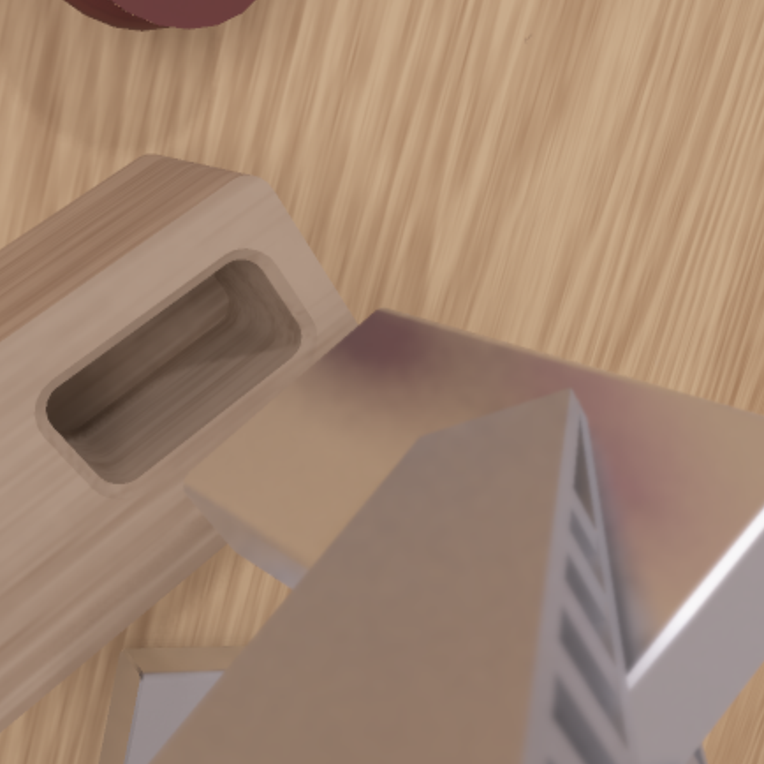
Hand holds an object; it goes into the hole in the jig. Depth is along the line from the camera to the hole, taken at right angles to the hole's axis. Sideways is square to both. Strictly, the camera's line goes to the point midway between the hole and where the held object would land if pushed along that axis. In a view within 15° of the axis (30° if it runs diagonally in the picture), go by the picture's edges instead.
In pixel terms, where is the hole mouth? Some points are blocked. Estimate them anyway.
x=186, y=374
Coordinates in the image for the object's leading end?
x=313, y=428
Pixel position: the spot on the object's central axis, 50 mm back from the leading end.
x=577, y=547
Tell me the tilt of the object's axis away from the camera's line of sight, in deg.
35°
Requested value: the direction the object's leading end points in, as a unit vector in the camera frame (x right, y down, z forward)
[-0.70, -0.29, 0.65]
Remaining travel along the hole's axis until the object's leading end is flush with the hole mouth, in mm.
42.6 mm
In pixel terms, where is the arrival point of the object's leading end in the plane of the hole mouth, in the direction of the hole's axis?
x=198, y=359
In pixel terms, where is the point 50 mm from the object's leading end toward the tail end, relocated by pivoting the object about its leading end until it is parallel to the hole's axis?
x=536, y=561
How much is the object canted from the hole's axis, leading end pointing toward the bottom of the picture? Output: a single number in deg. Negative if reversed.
+4
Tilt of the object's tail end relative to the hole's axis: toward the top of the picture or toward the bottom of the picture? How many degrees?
up, 4°
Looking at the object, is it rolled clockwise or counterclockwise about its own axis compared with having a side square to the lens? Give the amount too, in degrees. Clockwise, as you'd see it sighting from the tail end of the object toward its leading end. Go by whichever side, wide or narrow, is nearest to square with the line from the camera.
clockwise, 27°
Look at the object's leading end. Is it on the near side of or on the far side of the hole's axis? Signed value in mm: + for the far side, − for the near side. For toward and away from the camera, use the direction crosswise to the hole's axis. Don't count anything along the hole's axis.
+0.3
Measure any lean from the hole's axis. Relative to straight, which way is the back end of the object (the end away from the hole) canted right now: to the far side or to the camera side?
Far side
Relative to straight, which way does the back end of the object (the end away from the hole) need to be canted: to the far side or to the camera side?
Camera side
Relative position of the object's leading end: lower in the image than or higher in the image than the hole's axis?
higher
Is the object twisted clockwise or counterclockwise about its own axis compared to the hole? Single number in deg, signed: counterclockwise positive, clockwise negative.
0
